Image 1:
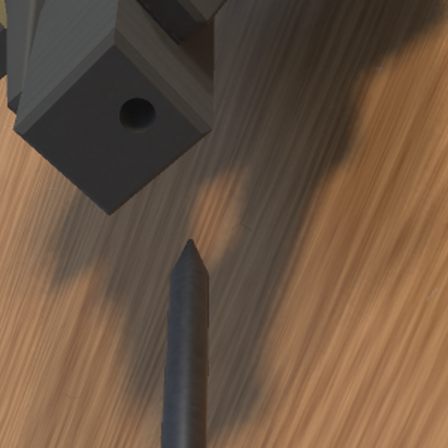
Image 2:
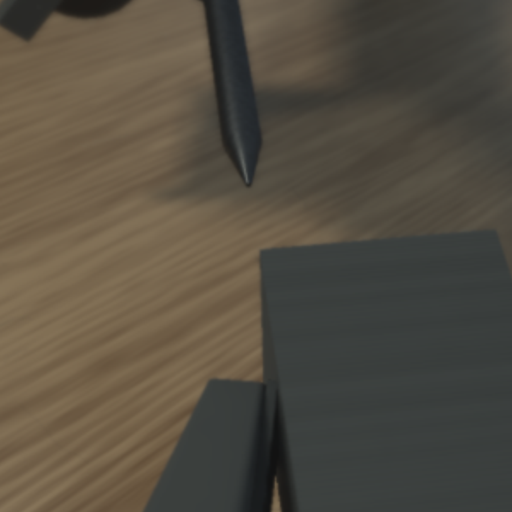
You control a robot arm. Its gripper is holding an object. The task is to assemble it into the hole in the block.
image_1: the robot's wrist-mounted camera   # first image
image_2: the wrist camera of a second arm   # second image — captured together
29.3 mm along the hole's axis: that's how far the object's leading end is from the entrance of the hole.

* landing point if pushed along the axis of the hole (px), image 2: (275, 360)
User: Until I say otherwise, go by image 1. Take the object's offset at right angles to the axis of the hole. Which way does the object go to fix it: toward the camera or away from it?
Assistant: Toward the camera, 2 mm.
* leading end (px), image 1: (190, 241)
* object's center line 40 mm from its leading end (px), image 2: (221, 4)
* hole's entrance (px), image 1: (137, 115)
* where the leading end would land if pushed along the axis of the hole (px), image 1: (194, 128)
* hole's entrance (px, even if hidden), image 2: (321, 311)
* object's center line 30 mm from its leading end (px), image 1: (185, 389)
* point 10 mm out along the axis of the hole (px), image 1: (134, 150)
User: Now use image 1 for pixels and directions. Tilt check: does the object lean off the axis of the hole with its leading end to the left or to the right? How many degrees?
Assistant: 0.0°
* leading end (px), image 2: (248, 185)
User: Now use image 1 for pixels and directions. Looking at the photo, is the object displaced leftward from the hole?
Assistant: No
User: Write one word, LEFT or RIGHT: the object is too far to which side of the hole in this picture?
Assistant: RIGHT
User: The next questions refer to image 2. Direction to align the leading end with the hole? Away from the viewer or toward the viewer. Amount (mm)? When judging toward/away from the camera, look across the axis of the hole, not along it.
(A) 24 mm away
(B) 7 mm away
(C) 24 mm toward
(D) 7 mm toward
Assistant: D
